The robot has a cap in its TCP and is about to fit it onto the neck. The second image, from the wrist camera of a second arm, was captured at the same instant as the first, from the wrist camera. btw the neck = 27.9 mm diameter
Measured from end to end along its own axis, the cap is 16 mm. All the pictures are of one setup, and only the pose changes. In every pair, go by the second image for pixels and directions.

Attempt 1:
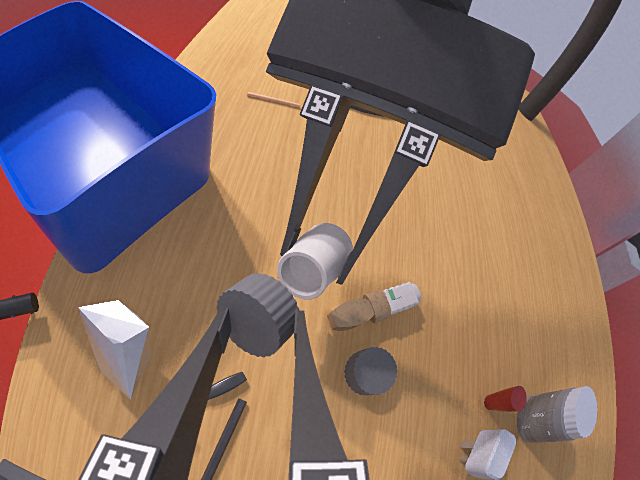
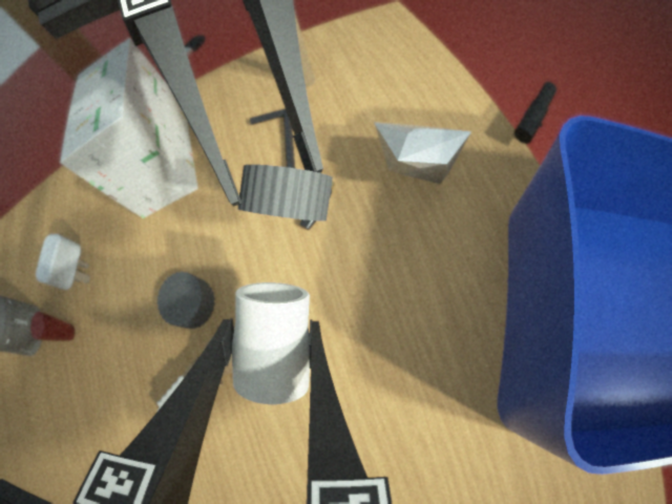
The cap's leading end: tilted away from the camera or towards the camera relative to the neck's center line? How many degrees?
2° towards
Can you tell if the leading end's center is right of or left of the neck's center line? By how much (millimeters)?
2 mm right
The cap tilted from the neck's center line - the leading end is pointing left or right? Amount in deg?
5° left

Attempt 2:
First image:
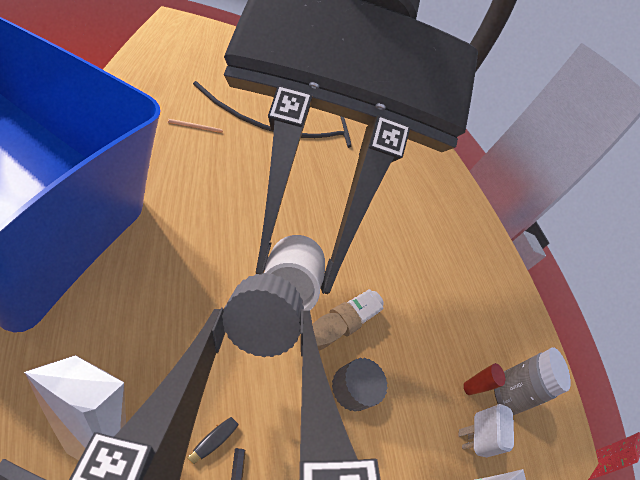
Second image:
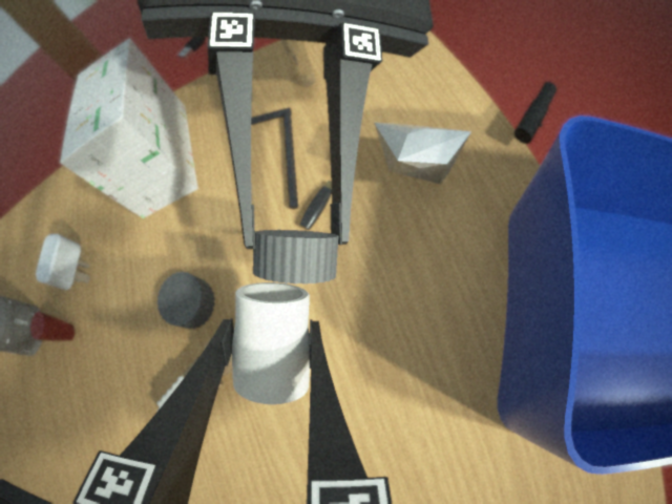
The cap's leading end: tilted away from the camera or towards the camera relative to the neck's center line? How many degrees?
2° towards
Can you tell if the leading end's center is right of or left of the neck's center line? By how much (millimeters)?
8 mm right
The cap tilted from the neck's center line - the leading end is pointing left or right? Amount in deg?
0°

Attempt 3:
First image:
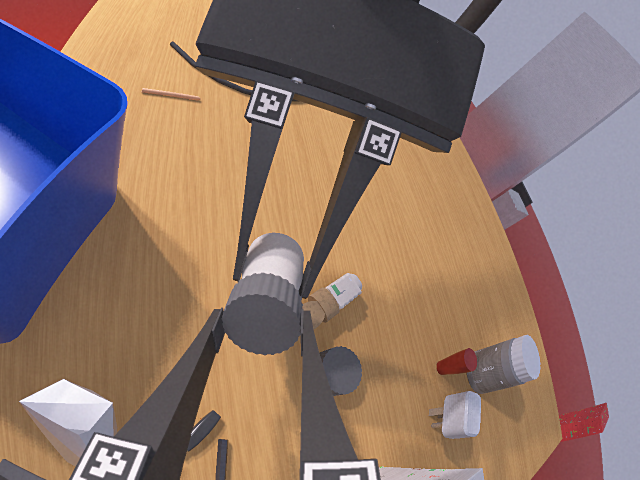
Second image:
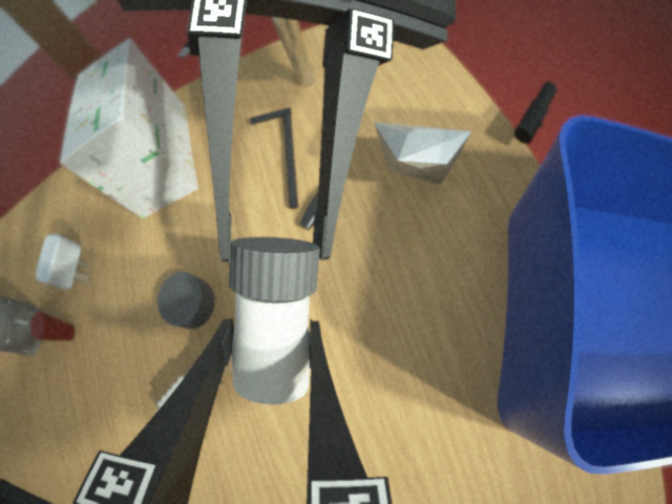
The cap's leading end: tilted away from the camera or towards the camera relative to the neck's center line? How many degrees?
1° away
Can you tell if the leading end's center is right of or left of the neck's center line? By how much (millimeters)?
0 mm
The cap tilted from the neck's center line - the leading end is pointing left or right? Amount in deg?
1° left

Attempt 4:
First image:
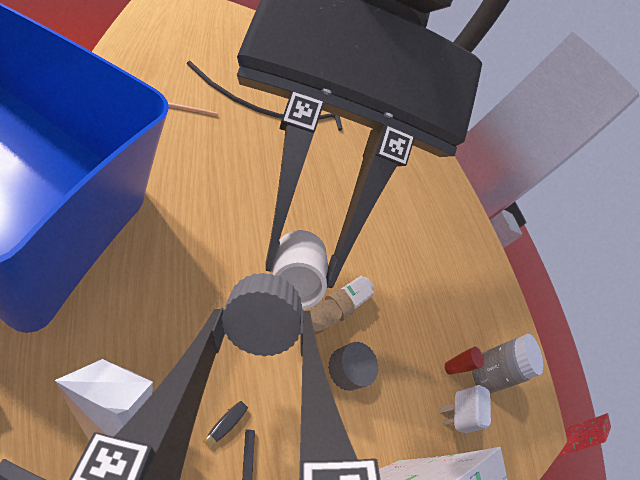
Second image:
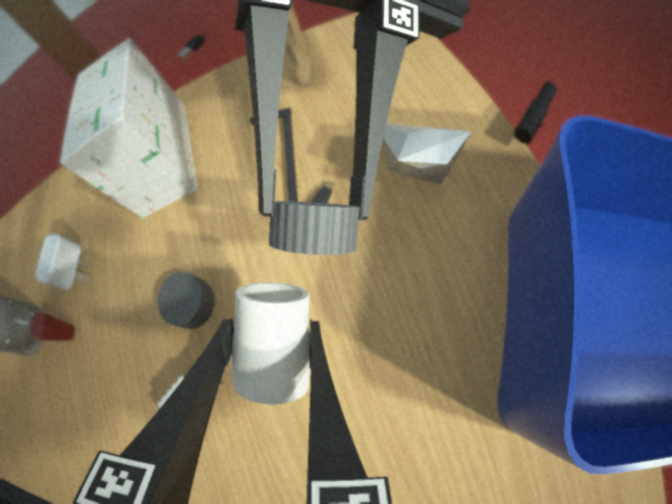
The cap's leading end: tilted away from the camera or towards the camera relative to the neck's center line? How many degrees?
0°
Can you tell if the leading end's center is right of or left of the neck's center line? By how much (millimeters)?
14 mm right
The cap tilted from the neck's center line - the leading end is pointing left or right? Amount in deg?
0°
